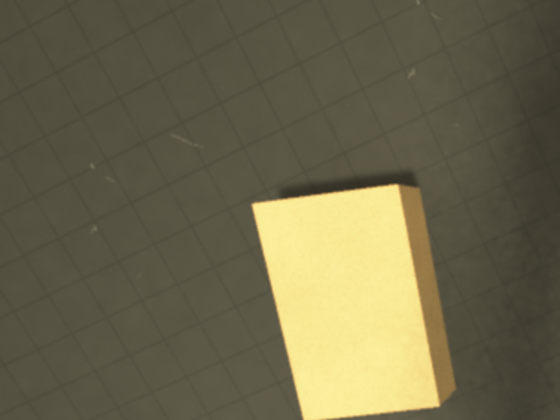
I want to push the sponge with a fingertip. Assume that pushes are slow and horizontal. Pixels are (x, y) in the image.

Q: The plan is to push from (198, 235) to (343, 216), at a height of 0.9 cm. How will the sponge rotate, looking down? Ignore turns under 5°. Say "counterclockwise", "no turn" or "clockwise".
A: clockwise
